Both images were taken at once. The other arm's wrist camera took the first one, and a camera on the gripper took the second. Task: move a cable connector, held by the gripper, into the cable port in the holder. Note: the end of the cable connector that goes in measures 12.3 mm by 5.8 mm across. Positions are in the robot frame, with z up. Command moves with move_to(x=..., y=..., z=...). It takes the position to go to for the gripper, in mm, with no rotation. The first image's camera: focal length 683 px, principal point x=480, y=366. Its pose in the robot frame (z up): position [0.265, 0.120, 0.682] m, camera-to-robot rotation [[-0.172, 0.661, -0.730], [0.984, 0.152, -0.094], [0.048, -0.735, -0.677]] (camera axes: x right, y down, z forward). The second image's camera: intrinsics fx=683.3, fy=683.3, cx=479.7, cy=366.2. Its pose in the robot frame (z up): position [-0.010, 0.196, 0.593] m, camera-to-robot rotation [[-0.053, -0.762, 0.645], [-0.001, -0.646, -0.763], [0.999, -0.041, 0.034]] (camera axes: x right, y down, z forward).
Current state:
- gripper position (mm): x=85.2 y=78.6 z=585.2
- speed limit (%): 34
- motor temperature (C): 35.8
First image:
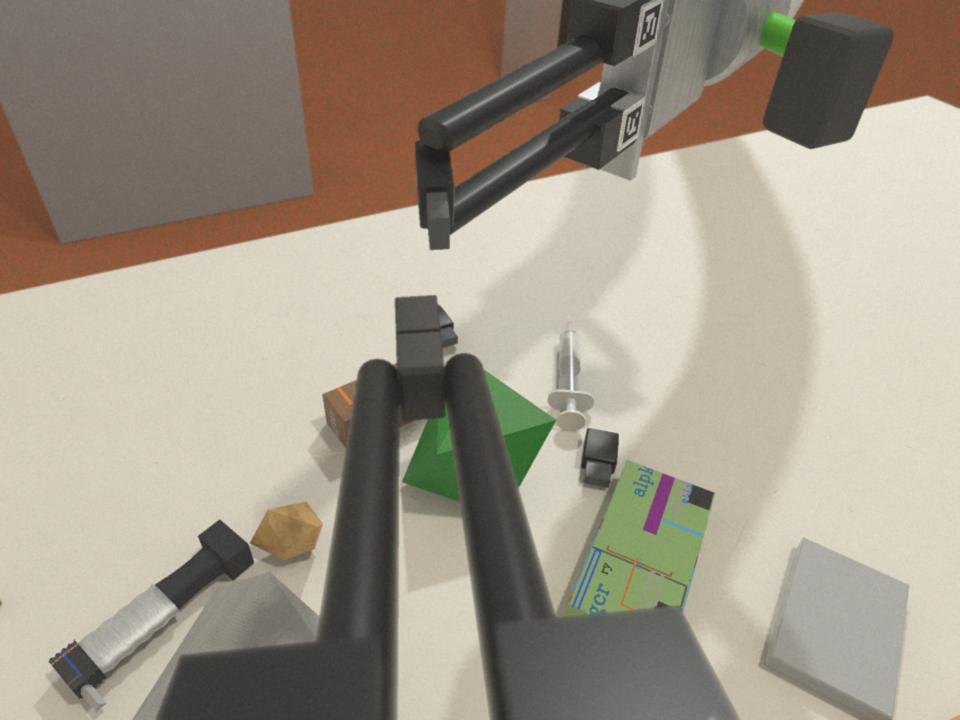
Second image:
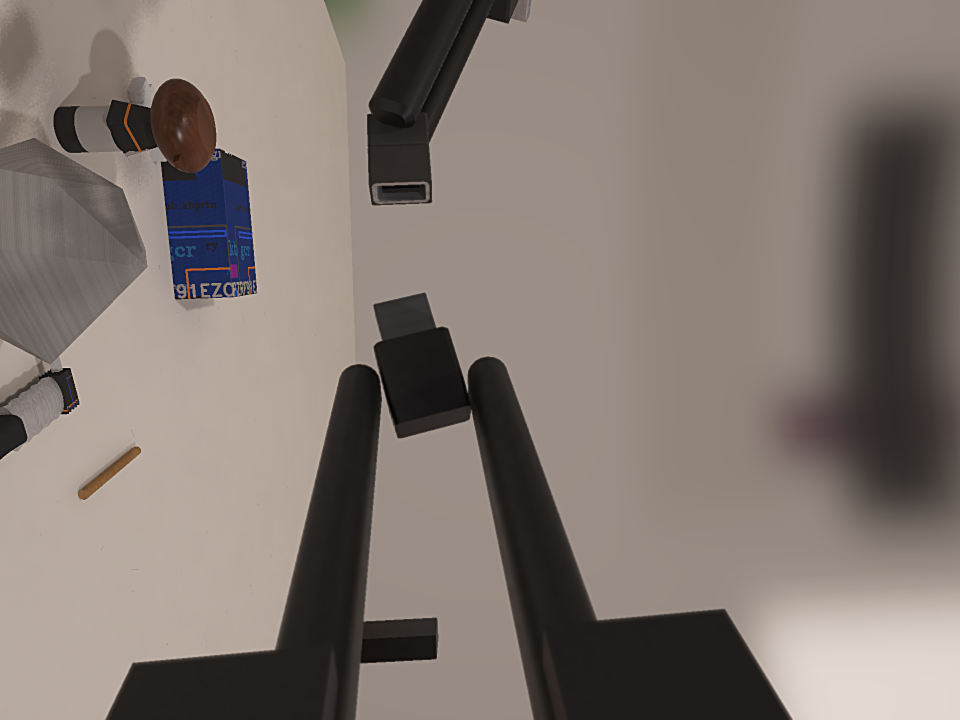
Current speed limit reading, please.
34%
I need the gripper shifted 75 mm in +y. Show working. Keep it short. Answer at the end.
Now at x=85.2 y=78.6 z=585.2
Move by x=0.0 y=75.0 z=0.0
x: 85.2 + 0.0 = 85.2
y: 78.6 + 75.0 = 153.6
z: 585.2 + 0.0 = 585.2
So: move_to(x=85.2, y=153.6, z=585.2)
